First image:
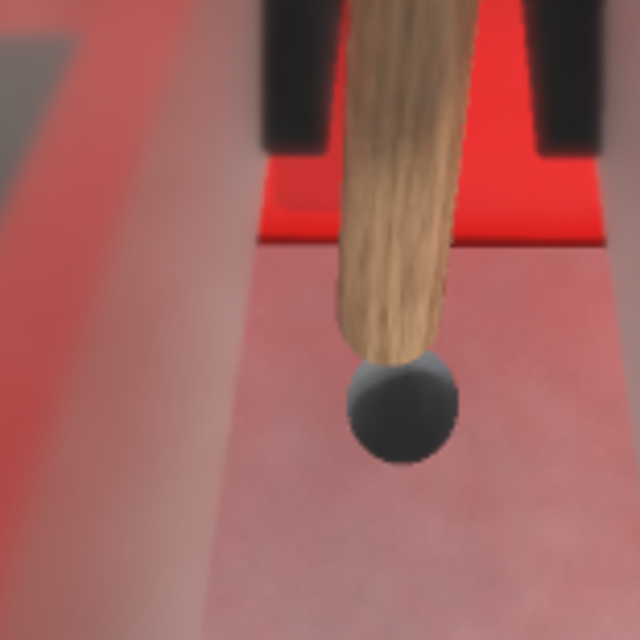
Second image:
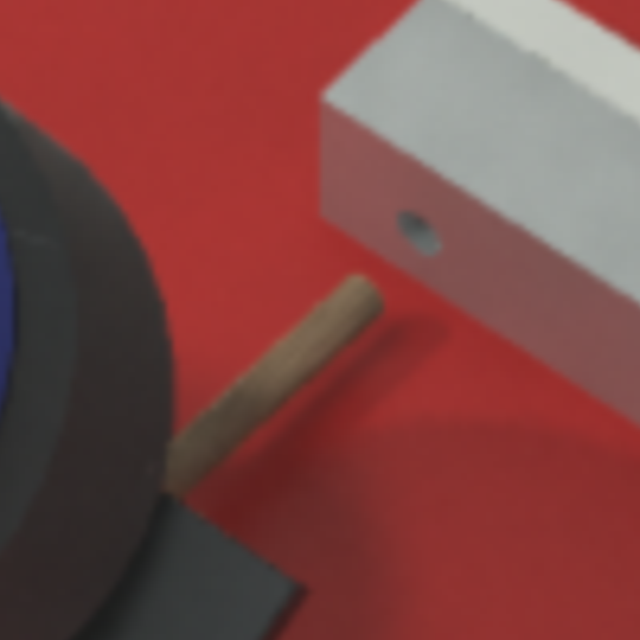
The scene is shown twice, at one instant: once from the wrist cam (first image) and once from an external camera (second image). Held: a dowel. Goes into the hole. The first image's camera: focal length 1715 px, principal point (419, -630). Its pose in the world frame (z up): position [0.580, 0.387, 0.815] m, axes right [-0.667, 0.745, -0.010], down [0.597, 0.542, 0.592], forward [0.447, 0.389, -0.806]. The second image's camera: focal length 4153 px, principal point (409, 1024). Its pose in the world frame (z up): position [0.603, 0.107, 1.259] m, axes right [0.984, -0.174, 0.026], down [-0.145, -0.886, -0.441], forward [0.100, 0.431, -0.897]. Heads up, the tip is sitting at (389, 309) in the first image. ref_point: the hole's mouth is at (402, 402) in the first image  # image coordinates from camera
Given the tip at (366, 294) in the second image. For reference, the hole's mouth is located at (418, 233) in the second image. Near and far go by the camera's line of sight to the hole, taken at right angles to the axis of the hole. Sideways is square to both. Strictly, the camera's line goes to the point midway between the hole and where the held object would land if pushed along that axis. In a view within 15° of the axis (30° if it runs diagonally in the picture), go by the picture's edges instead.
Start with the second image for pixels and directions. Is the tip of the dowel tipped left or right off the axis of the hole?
right
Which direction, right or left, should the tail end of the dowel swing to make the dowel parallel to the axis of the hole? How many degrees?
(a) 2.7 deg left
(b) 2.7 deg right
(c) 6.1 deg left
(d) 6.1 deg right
b
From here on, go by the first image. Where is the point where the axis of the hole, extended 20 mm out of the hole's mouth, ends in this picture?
(400, 266)
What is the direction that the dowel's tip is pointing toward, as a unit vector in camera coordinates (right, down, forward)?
[-0.05, 0.80, 0.59]
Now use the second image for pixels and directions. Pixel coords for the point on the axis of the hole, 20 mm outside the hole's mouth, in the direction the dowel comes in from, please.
(334, 319)
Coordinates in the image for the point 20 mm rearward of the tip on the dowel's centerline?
(276, 378)
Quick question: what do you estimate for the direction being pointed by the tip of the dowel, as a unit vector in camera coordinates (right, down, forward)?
[0.66, -0.67, 0.35]
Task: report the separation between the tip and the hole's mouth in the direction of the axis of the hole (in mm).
13.5
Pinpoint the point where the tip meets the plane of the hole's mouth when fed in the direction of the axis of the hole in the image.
(423, 237)
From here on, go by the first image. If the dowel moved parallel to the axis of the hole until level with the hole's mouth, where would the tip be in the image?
(391, 398)
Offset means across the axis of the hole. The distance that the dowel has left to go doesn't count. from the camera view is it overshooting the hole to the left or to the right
to the left
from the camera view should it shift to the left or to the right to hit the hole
to the right
